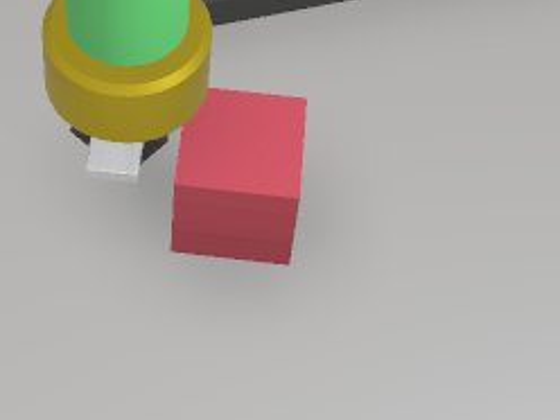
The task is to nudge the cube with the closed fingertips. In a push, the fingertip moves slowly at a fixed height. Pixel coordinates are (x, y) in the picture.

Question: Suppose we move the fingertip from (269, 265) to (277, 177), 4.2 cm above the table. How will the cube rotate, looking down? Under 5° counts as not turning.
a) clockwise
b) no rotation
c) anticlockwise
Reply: c
